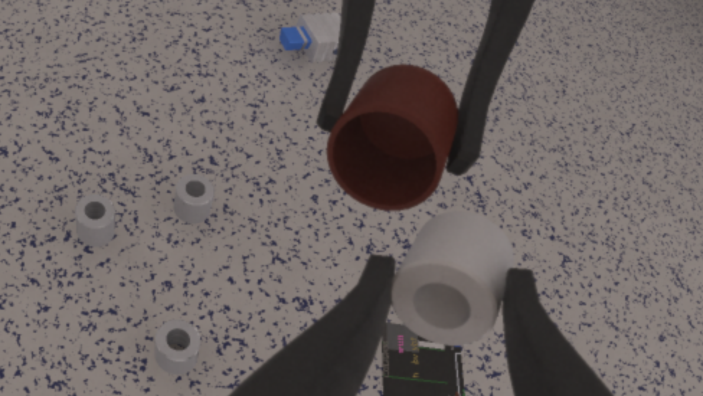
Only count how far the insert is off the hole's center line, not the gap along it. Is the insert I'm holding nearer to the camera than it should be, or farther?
It's farther than it should be.

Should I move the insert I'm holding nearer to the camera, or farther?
I should move it nearer.

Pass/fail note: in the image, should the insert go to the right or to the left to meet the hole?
To the left

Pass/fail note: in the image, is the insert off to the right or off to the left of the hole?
Off to the right

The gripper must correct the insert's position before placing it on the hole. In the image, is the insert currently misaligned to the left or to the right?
To the right

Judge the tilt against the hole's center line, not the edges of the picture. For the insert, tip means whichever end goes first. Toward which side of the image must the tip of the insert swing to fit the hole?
Left

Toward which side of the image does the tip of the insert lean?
Right

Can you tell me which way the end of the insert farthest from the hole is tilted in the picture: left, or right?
Left
